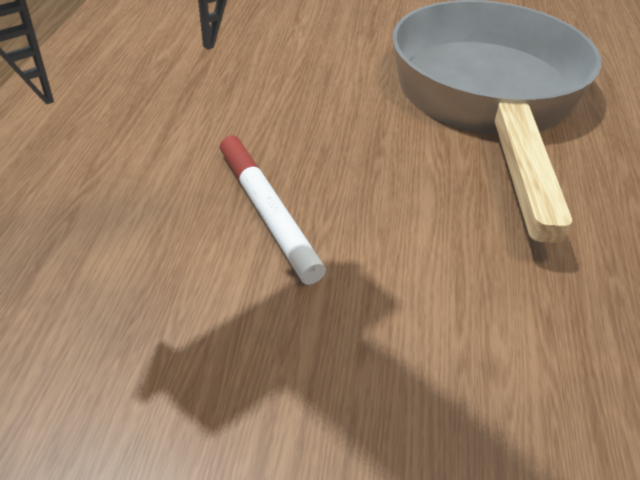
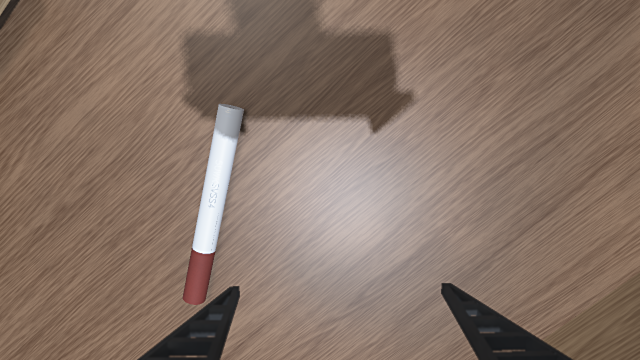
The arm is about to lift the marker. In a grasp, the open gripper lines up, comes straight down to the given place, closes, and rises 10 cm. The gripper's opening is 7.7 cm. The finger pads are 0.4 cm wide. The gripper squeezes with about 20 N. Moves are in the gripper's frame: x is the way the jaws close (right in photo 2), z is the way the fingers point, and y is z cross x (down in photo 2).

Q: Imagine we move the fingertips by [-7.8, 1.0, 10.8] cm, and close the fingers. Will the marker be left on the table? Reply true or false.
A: true

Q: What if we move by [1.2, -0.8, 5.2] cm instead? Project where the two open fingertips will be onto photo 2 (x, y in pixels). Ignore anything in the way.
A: [279, 222] and [433, 220]

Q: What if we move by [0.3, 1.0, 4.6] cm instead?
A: [262, 262] and [417, 260]

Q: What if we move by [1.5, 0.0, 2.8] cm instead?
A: [283, 258] and [454, 256]

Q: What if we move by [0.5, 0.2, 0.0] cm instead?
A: [252, 295] and [453, 292]

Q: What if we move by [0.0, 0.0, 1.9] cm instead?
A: [247, 268] and [427, 265]

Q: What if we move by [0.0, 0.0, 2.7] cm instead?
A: [250, 260] and [423, 257]

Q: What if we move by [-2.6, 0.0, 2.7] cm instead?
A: [190, 261] and [364, 258]

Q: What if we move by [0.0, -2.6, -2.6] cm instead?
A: [220, 258] and [473, 254]
